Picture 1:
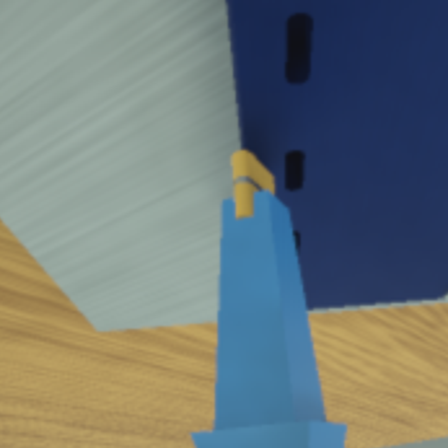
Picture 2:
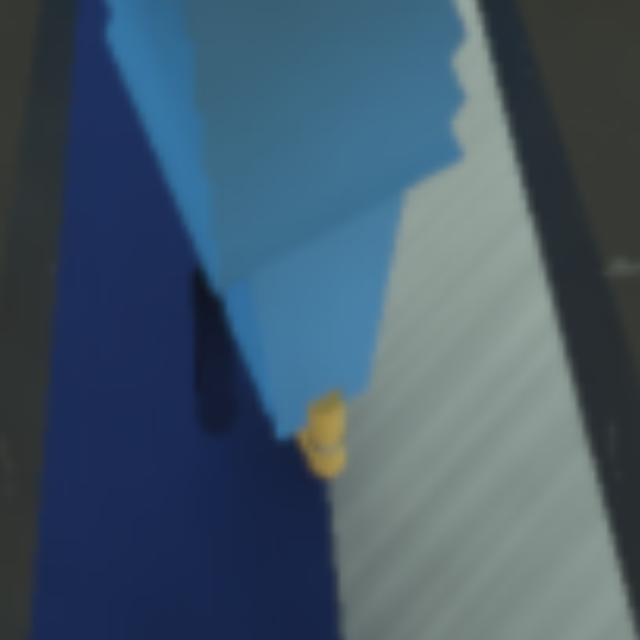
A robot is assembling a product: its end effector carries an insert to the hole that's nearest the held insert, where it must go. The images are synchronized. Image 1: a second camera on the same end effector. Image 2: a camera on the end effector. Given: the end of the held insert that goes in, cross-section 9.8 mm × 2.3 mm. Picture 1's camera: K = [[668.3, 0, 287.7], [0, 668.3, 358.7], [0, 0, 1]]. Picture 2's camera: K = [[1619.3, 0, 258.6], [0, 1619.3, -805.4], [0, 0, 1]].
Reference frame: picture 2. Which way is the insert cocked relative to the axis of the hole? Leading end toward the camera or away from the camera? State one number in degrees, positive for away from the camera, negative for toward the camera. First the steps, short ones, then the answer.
Leading end at (300, 395)
30 mm back along its center line: (280, 128)
If it were straight, that would be at (281, 193)
The difference has a component of 65.7 px away from the camera
At about 19.8 px/mm, that's 65.7 / 19.8 = 3.3 mm
Its tail end leans asin(3.3 / 30) = 6° that way, so its leading end points toward the camera
Answer: -6
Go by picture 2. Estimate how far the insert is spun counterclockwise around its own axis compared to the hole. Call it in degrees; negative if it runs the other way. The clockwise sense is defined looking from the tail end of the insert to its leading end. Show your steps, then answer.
Across its leading end, its midline runs from (285, 404) to (315, 387)
Matched to the hole, that would run from (283, 397) to (317, 394)
So it's rolled about 22° counterclockwise
Answer: 22
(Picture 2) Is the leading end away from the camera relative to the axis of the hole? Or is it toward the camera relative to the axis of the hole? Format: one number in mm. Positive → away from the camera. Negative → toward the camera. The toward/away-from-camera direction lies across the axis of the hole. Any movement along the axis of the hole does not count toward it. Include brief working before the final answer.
Picture 2: leading end at (300, 395), hole at (213, 343)
Picture 1: leading end at (253, 166), hole at (294, 171)
Let g be the gap along the axis, d the offset away from picture 2's camera, and s the offset to the right in picture 2
s ≈ 5.1 mm
In picture 2 it looks -4.0 mm out along the axis: 0.32 g + 0.95 d - 0.06 s = -4.0
In picture 1 it looks -1.3 mm out along the axis: 0.86 g + 0.51 d = -1.3
Solving: g = 1.0 mm, d = -4.2 mm
Answer: -4.2
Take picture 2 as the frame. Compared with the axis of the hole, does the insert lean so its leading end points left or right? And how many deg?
Left, 1°
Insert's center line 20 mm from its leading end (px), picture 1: (265, 319)
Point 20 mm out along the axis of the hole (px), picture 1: (309, 312)
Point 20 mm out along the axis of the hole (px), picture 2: (191, 214)
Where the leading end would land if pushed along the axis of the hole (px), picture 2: (300, 401)
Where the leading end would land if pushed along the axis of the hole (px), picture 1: (252, 158)
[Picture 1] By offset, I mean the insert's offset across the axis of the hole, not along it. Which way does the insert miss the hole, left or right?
left
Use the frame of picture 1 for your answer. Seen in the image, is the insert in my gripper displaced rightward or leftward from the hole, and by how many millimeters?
Leftward, 5.3 mm
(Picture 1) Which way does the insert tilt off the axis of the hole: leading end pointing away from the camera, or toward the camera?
Toward
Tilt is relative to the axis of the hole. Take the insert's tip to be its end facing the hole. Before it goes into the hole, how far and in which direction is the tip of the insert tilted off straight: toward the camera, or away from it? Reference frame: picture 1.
6° toward the camera
